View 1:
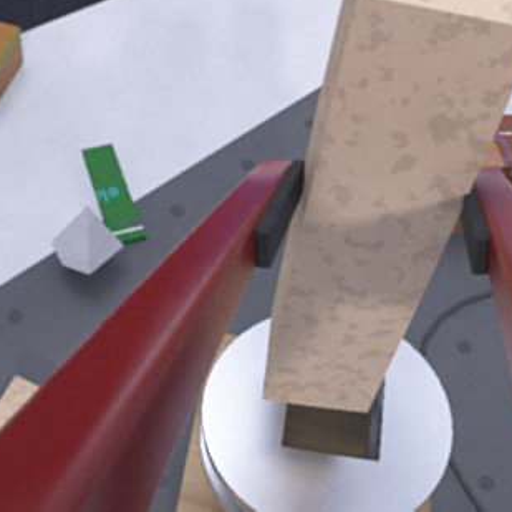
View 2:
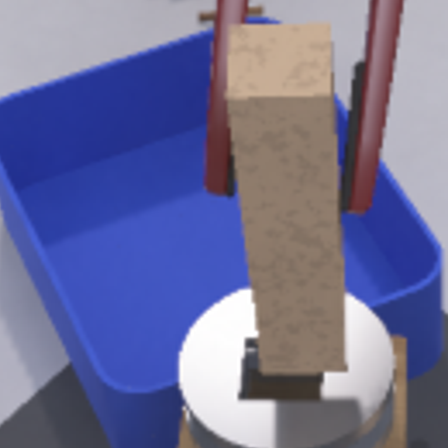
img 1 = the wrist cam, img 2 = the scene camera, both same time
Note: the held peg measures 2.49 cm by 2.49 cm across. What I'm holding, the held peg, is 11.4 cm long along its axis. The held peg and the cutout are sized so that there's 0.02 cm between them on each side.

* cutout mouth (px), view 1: (335, 410)
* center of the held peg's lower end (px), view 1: (317, 361)
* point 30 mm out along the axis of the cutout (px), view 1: (357, 360)
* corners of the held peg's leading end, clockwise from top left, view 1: (271, 312), (368, 326), (367, 412), (262, 399)
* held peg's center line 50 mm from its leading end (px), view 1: (357, 237)
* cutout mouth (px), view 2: (282, 368)
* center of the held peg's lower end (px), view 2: (304, 338)
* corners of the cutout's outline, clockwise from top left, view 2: (244, 335), (325, 336), (321, 401), (237, 401)
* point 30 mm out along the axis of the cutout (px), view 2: (275, 304)
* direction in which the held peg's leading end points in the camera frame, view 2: [0.00, 0.61, 0.79]
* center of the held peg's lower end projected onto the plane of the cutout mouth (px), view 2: (307, 378)
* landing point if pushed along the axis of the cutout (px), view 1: (306, 392)
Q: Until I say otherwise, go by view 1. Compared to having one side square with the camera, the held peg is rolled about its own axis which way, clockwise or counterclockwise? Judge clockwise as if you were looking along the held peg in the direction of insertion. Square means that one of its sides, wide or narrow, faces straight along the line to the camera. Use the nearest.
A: counterclockwise
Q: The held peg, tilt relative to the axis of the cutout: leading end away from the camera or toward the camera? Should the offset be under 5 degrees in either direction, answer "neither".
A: neither
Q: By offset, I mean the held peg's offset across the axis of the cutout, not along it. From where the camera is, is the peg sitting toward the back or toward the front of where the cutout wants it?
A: back
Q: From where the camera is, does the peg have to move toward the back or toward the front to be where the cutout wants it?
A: front
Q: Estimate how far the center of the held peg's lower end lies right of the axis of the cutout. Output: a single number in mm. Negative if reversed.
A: -9
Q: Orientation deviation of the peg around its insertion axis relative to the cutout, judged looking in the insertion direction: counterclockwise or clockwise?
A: counterclockwise
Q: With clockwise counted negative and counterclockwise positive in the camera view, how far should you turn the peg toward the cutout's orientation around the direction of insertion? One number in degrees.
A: -3°
